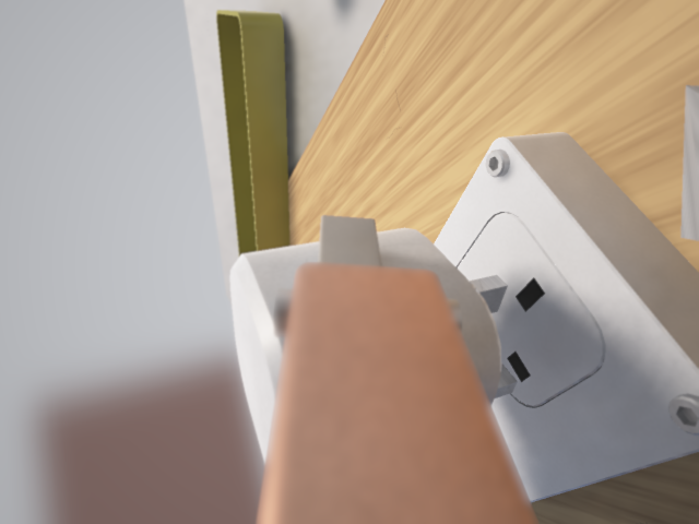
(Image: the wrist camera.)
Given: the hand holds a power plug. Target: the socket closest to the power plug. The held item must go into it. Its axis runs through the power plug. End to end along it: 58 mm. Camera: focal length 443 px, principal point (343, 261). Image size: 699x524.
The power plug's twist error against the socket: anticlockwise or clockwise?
The twist error is anticlockwise.
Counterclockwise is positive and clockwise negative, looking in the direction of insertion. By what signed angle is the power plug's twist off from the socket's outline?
+17.9°
